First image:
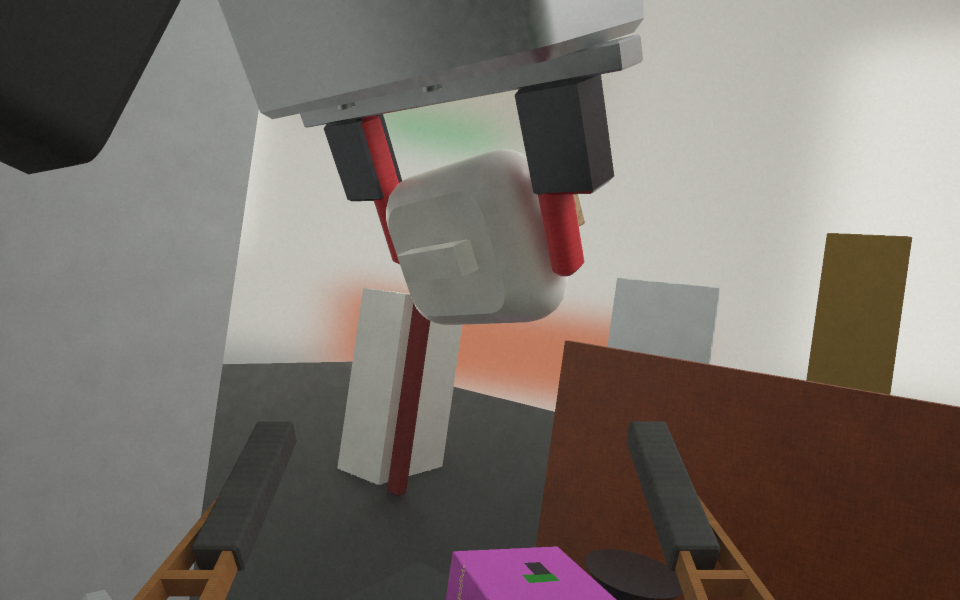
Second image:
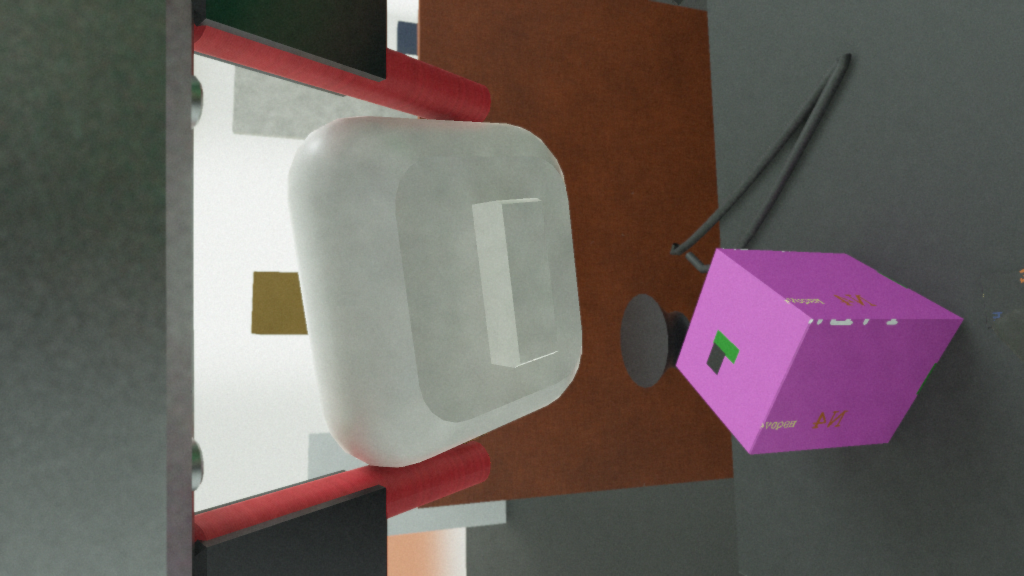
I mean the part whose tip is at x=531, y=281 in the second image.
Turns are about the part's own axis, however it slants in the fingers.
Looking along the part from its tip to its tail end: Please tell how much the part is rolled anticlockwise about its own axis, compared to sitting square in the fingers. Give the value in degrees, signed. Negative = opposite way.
9
